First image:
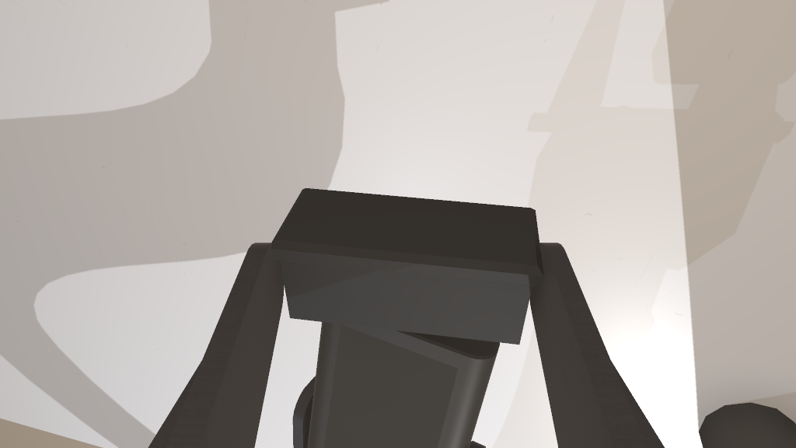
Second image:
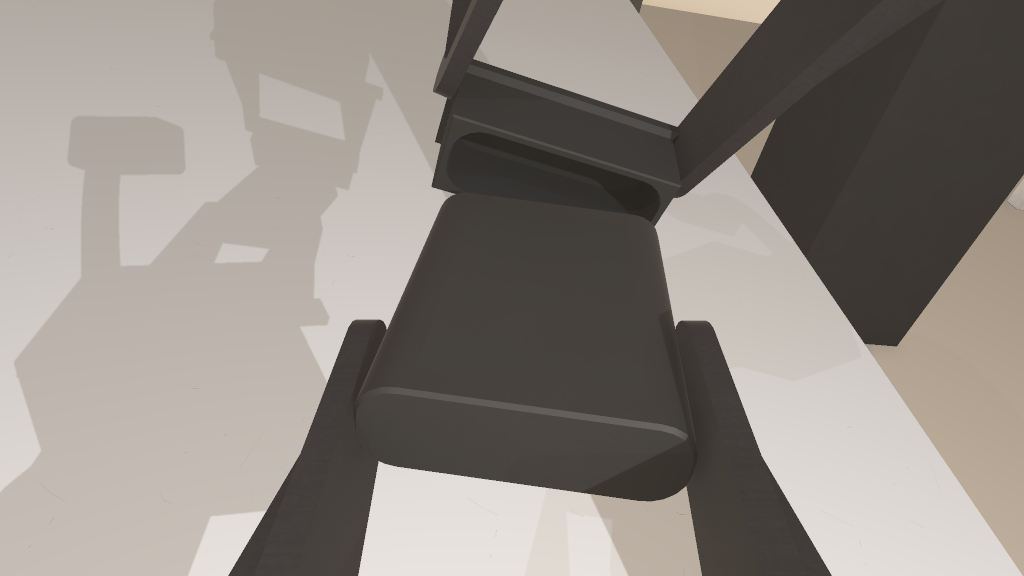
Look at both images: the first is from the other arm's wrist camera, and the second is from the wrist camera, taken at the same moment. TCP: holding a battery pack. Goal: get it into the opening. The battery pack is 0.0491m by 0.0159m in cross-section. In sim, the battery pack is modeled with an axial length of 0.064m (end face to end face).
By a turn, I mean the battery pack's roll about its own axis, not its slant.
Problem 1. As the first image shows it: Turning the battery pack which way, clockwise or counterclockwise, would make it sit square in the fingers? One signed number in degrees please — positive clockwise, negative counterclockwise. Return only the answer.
6
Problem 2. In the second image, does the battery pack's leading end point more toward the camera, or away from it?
Away
